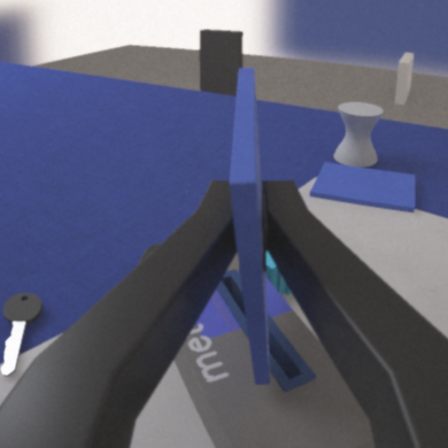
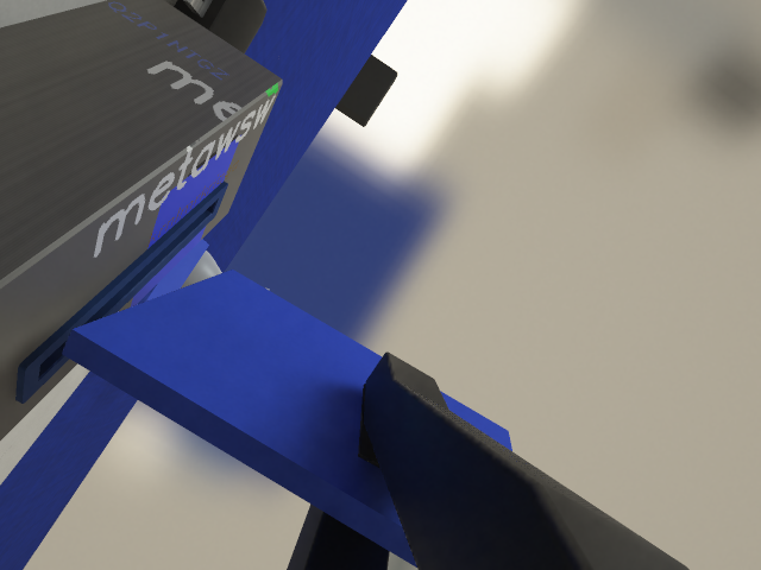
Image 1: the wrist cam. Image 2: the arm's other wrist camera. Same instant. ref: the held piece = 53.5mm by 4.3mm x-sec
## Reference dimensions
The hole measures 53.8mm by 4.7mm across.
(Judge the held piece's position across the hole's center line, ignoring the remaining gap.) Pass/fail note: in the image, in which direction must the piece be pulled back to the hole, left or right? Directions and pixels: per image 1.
Left

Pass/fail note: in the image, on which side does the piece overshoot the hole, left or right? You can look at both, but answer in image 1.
Right

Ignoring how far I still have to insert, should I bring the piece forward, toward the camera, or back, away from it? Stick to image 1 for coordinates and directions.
I should bring it back.

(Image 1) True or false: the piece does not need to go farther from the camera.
False

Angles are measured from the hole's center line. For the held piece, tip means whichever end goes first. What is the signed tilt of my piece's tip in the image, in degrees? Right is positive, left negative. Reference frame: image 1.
4°

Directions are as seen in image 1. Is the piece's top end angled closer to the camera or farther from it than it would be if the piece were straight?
It's angled closer to the camera.

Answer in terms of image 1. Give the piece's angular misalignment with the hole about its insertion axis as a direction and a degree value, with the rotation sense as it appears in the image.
clockwise 26 deg

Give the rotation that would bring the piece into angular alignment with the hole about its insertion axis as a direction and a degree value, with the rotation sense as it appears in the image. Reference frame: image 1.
anticlockwise 26 deg

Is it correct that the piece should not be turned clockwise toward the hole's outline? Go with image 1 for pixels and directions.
Yes
